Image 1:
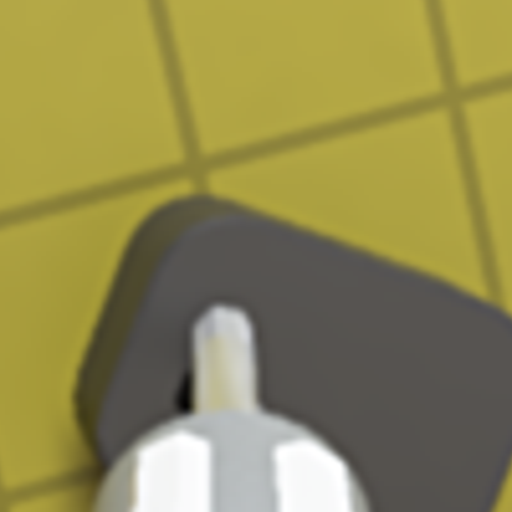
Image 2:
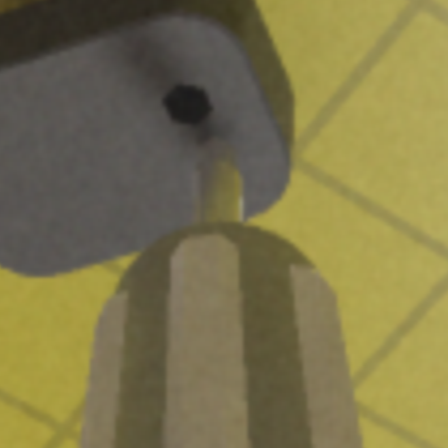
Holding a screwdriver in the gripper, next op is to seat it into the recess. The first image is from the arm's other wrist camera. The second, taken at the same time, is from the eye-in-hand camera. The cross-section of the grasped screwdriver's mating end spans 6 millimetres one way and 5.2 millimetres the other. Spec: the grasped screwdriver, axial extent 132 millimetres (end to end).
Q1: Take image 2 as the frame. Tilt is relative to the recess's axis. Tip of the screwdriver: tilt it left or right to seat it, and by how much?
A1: Right by 2°

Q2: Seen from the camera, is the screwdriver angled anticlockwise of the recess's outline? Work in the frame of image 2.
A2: No

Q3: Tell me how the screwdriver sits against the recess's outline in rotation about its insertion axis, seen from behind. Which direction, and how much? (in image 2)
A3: Clockwise, 19 degrees

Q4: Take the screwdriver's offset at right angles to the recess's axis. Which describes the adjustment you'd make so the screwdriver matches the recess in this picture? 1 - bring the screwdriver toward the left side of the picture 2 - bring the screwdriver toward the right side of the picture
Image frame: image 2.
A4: 1

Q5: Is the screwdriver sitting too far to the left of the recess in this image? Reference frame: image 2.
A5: No

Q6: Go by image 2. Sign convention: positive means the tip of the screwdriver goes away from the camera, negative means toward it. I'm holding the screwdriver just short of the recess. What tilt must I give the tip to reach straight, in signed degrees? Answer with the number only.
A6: -14

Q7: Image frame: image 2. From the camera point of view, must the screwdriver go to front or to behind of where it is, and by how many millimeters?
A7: To front, 6.0 mm

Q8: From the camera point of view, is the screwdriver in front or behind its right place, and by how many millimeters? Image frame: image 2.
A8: Behind, 6.0 mm

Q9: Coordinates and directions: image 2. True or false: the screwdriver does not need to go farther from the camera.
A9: True
